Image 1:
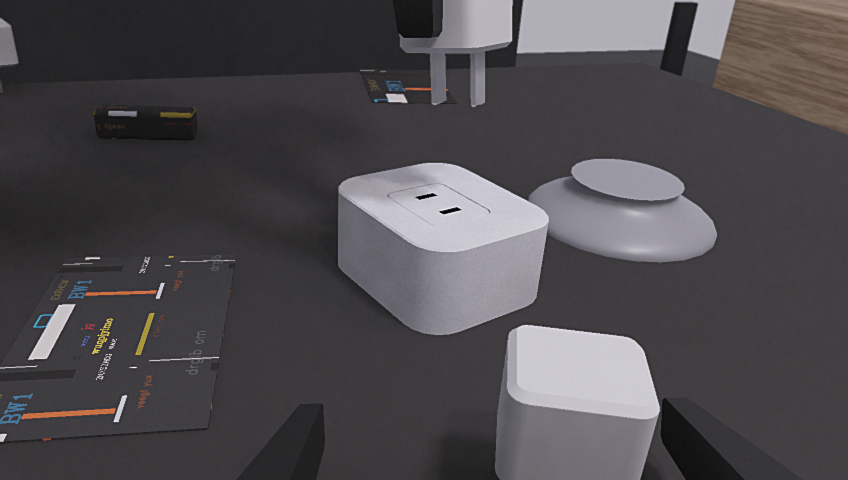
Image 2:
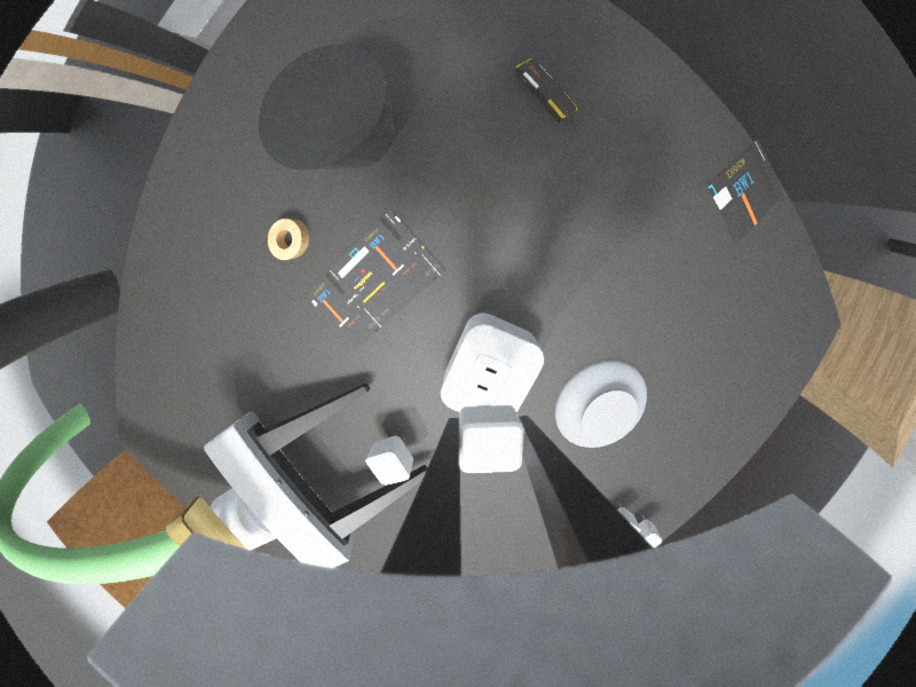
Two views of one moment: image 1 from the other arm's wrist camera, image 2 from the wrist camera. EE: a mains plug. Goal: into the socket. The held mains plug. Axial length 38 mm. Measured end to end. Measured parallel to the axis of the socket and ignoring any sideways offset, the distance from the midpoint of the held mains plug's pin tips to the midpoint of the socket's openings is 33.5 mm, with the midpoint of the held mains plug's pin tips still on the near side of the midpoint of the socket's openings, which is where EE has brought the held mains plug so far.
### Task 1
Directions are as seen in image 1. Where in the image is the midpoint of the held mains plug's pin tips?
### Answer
(458, 104)

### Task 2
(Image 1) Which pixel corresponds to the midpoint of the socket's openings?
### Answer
(438, 203)

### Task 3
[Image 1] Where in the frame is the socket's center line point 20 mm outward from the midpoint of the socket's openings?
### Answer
(442, 143)

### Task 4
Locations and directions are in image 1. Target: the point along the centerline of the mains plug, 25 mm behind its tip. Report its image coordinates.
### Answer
(456, 13)

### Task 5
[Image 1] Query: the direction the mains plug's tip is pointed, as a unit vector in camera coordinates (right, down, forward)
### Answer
[0.03, 0.94, 0.35]

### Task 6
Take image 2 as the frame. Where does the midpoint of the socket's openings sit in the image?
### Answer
(486, 379)

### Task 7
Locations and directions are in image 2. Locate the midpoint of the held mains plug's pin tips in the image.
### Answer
(484, 415)

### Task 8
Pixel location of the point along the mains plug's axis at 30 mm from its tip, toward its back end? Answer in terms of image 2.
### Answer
(490, 441)

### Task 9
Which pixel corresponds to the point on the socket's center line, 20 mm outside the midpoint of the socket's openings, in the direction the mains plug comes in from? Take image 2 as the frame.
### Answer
(488, 394)

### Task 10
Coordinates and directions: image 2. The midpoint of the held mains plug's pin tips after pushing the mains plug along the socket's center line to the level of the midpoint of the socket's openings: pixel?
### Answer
(483, 386)

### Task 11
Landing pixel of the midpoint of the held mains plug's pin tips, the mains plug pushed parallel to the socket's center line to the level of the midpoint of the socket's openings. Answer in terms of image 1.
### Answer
(449, 209)

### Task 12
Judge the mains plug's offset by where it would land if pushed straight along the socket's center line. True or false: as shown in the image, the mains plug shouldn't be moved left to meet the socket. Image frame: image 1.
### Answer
False

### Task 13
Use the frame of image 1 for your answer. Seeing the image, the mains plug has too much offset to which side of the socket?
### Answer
The right

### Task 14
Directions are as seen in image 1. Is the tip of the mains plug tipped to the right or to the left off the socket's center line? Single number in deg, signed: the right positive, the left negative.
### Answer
6

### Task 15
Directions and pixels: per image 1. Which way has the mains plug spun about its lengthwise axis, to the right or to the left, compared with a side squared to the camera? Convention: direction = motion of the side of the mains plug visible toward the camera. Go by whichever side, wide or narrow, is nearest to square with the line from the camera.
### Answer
Left

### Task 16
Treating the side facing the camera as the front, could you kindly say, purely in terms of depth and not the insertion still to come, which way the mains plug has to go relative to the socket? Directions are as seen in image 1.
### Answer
Toward the back

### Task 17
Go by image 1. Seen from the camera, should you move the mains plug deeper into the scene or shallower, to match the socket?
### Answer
Deeper

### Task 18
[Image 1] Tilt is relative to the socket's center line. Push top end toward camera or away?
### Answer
toward

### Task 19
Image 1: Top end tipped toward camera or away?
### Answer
away

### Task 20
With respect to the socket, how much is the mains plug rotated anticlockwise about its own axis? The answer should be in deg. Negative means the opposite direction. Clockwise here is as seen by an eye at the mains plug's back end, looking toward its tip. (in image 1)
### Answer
24

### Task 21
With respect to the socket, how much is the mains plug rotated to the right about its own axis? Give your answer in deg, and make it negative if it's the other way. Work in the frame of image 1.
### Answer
24

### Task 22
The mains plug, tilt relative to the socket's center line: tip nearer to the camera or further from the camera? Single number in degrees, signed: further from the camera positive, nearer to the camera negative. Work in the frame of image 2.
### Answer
8
